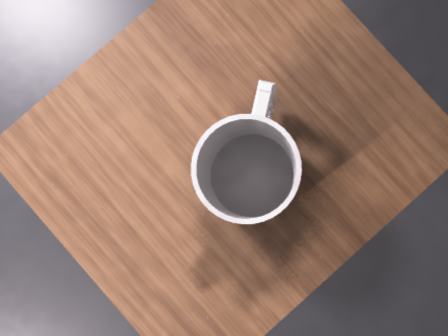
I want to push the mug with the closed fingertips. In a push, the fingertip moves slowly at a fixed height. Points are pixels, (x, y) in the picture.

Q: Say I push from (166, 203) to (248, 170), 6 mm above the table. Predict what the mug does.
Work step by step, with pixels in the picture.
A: In the picture, it goes mostly right.
The center of mass is at (251, 165).
The push's line passes through the center of mass.
Pushing right, through the center of mass, slides it with almost no turn.
Answer: It slides along with almost no turn.
